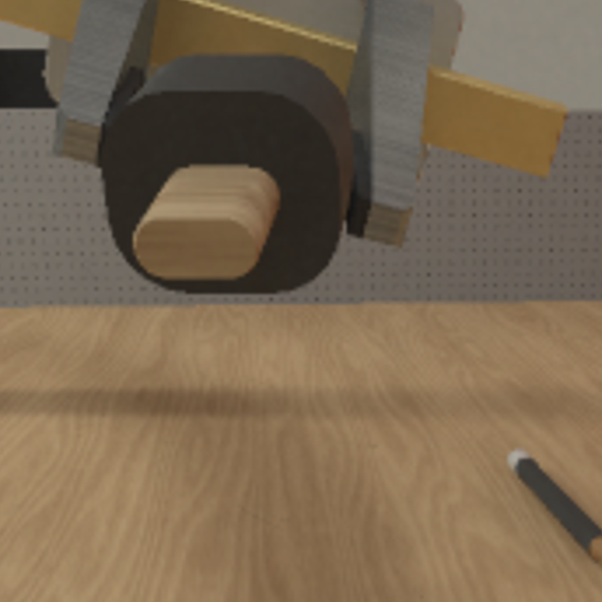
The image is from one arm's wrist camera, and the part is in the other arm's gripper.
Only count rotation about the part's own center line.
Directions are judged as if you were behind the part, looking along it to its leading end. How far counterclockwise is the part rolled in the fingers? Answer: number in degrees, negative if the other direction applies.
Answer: -17
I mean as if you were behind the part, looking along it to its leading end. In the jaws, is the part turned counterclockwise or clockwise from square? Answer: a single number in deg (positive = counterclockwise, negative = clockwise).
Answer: -17
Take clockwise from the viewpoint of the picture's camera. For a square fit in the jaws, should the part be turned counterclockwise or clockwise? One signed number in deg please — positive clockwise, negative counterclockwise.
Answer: 17
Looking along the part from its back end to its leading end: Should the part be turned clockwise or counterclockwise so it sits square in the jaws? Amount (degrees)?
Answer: Counterclockwise, 17°
